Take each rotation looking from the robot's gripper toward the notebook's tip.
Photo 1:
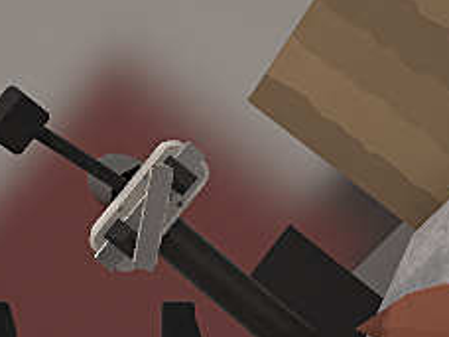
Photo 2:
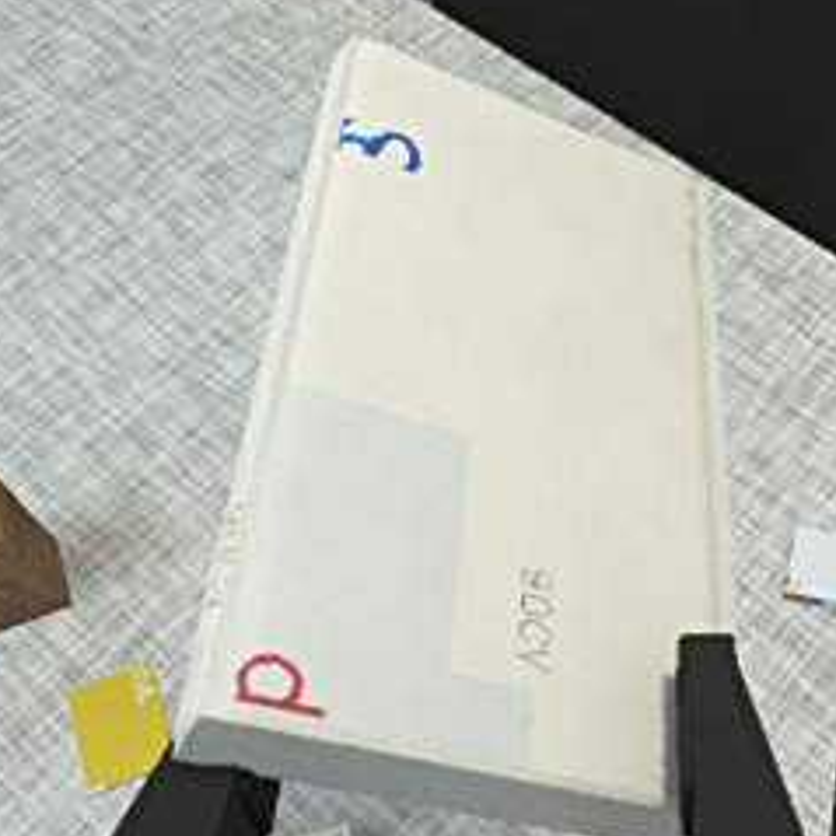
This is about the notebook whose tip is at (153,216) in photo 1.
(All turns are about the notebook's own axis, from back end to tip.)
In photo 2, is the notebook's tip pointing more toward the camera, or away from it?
away
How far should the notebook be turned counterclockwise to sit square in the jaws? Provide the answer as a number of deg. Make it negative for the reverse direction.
28
